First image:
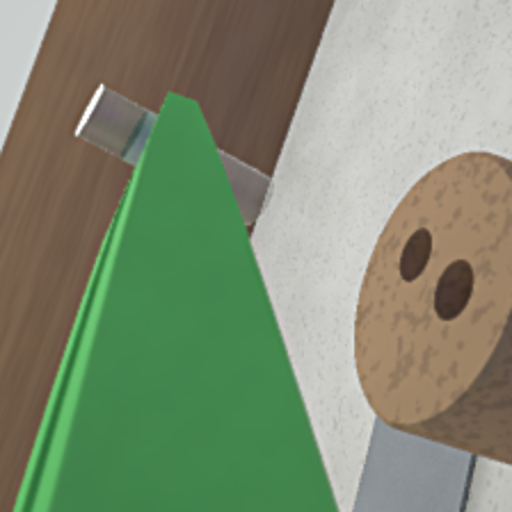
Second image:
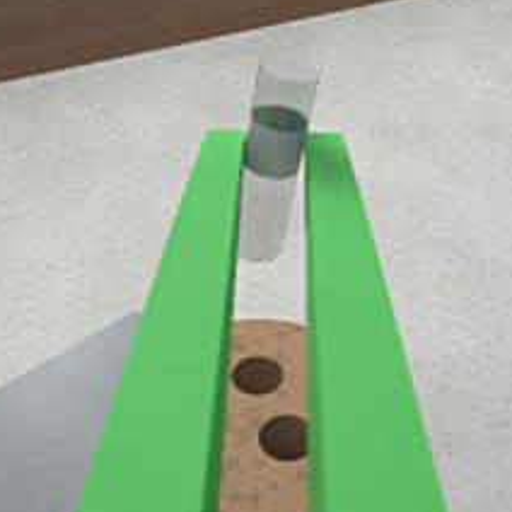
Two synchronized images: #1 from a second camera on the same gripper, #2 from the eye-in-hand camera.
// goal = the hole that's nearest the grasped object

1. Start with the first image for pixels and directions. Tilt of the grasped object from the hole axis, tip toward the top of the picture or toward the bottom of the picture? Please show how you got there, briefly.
Tip at (260, 202)
30 mm back along its center line: (127, 130)
If it were straight, that would be at (118, 150)
The difference has a component of 21.4 px toward the top of the picture
At about 5.24 px/mm, that's 21.4 / 5.24 = 4.1 mm
Its tail end leans asin(4.1 / 30) = 8° that way, so its tip points toward the bottom of the picture
So: down
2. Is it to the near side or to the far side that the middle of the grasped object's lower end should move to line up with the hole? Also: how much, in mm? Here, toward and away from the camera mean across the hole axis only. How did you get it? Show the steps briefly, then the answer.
The first image: tip at (260, 202), hole at (415, 254)
The second image: tip at (254, 248), hole at (257, 375)
Let g be the gap along the axis, d the offset away from the first image's camera, and s the offset downward in the first image
s ≈ 0.8 mm
In the first image it looks 30.9 mm out along the axis: 0.88 g + 0.47 d = 30.9
In the second image it looks -1.0 mm across the axis (right is positive): -0.53 d - 0.85 s = -1.0
Solving: g = 34.8 mm, d = 0.6 mm
So: 0.6 mm to the near side
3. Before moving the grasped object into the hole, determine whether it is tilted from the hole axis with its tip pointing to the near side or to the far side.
far side
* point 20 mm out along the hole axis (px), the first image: (329, 223)
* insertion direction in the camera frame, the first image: [0.92, 0.34, 0.18]
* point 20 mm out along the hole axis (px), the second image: (258, 305)
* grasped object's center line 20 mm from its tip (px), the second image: (272, 159)
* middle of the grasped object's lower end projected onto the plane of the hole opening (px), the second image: (253, 375)
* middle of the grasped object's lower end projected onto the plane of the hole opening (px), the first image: (412, 258)
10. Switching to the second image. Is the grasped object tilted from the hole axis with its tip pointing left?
yes
